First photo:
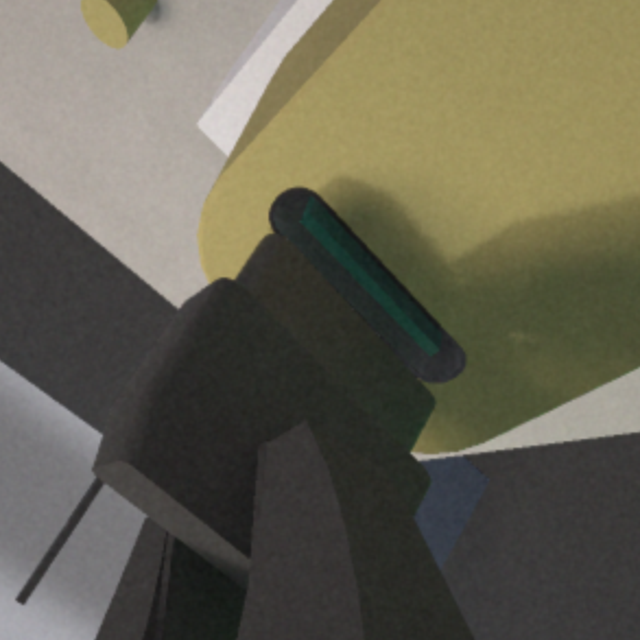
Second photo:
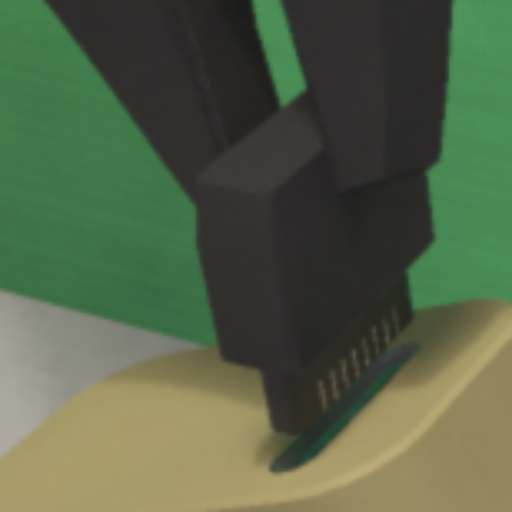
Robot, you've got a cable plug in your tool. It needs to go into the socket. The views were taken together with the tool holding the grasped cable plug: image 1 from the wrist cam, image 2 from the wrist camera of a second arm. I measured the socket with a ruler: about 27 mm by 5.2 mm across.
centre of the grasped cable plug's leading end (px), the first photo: (353, 327)
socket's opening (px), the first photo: (372, 293)
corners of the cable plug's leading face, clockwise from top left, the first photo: (254, 243), (279, 226), (443, 404), (414, 411)
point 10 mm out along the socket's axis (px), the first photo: (356, 353)
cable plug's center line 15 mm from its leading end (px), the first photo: (287, 439)
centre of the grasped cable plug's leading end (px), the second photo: (345, 370)
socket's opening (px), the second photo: (347, 405)
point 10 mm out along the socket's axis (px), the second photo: (308, 325)
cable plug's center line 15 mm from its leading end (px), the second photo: (325, 249)
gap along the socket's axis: 4.1 mm
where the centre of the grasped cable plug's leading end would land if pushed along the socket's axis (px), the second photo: (361, 403)
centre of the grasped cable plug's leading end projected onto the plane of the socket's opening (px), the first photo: (359, 303)

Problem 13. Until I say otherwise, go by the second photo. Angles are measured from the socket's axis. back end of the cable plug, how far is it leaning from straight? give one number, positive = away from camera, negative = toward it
-15°

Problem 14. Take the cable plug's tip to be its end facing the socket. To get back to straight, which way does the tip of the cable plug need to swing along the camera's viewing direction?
Toward the camera

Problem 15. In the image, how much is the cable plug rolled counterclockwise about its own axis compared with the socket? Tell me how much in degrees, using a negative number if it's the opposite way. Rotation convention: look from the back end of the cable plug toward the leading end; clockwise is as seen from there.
-1

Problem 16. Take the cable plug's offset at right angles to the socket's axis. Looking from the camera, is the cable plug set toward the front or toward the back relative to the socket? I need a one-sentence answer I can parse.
It is set toward the front.

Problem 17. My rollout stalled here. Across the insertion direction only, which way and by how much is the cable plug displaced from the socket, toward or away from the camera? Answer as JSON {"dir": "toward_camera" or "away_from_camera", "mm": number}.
{"dir": "toward_camera", "mm": 1.2}

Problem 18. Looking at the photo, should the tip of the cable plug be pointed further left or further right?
It should be pointed further right.

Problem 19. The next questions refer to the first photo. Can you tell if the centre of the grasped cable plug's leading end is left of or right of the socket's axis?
left

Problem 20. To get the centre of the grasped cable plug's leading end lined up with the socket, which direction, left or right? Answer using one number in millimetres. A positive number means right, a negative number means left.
1.0
